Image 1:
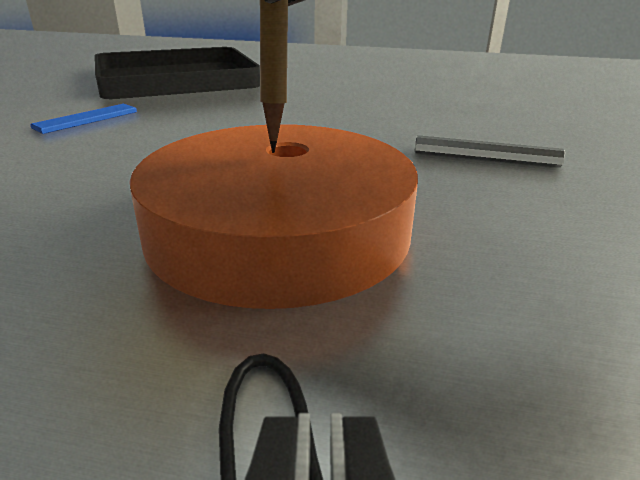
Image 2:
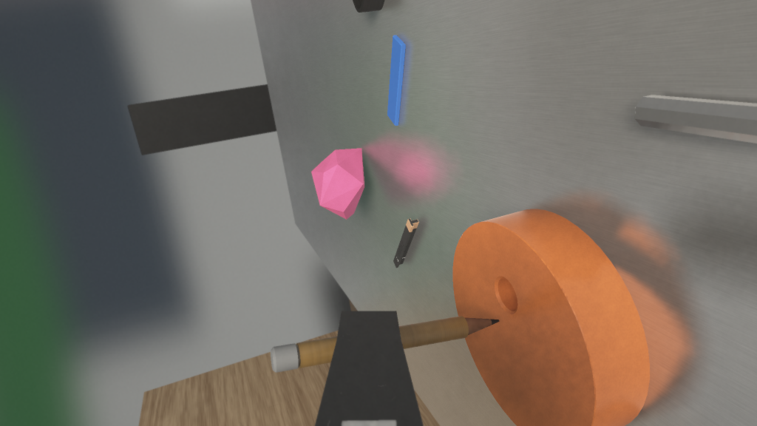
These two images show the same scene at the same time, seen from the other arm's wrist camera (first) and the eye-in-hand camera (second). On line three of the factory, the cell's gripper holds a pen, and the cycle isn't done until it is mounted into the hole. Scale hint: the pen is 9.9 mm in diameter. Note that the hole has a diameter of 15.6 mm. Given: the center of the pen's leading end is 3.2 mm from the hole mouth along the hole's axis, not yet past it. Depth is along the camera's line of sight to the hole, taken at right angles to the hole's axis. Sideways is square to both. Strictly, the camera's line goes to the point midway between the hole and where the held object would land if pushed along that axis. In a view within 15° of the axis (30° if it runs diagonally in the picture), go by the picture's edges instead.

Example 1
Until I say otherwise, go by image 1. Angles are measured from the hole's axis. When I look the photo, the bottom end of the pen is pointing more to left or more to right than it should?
left
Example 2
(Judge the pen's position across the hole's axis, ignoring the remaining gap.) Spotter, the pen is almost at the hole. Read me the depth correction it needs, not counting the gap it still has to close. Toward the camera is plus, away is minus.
-12.2 mm
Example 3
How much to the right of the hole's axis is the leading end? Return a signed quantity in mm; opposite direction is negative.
-5.7
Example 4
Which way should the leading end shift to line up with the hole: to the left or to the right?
right
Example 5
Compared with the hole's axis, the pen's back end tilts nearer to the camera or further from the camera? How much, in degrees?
further, 9°
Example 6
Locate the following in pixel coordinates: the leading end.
[273, 152]
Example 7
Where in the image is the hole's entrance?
[287, 149]
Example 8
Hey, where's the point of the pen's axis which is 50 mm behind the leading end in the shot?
[273, 10]
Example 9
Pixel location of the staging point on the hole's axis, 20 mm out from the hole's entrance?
[286, 100]
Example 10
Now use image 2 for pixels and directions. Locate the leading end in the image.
[498, 320]
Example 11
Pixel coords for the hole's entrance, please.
[505, 295]
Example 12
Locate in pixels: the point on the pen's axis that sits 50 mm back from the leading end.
[399, 337]
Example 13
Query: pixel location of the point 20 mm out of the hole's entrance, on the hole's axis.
[467, 307]
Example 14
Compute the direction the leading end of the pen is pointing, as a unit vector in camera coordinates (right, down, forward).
[0.94, -0.07, 0.34]
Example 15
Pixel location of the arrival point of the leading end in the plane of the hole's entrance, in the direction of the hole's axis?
[504, 318]
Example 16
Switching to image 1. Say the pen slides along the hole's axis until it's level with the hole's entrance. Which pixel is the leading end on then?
[273, 160]
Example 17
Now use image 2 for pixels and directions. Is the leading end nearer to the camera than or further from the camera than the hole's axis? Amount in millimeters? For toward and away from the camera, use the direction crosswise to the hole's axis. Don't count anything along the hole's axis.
further, 9.3 mm
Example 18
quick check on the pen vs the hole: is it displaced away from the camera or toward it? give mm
away from the camera, 9.3 mm
